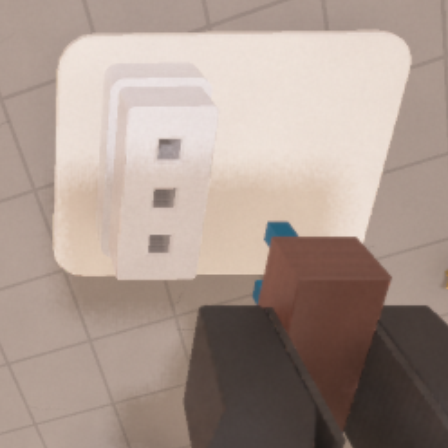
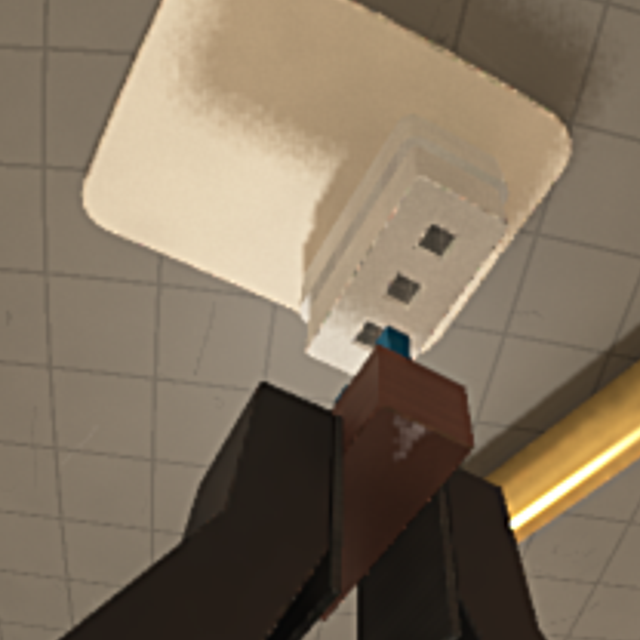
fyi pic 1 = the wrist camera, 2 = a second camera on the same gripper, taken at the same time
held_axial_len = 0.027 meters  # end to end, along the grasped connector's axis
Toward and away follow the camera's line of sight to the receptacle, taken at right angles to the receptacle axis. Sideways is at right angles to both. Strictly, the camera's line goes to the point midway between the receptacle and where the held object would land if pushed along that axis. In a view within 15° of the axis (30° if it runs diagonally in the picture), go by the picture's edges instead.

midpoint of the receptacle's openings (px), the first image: [164, 199]
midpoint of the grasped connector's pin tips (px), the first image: [263, 288]
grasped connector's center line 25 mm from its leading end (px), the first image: [312, 374]
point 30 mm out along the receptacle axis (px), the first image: [193, 264]
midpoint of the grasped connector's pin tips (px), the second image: [350, 398]
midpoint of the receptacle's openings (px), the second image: [403, 291]
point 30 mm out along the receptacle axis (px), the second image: [411, 384]
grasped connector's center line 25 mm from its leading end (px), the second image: [349, 516]
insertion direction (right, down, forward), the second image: [0.01, -0.71, 0.70]
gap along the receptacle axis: 40 mm
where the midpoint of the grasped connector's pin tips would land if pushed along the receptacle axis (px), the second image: [352, 269]
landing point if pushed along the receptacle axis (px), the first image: [211, 196]
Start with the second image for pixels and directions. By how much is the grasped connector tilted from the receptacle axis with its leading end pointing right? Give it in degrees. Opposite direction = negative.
0
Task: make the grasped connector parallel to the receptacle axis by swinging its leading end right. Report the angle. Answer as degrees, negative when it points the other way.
0
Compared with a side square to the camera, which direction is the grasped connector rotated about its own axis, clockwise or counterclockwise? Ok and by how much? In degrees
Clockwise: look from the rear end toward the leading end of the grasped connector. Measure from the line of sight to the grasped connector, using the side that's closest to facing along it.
clockwise, 29°
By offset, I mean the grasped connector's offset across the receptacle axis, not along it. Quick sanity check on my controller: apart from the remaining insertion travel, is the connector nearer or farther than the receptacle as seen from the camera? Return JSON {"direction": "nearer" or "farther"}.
{"direction": "nearer"}
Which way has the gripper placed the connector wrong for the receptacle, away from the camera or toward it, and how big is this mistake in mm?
Toward the camera, 5 mm.
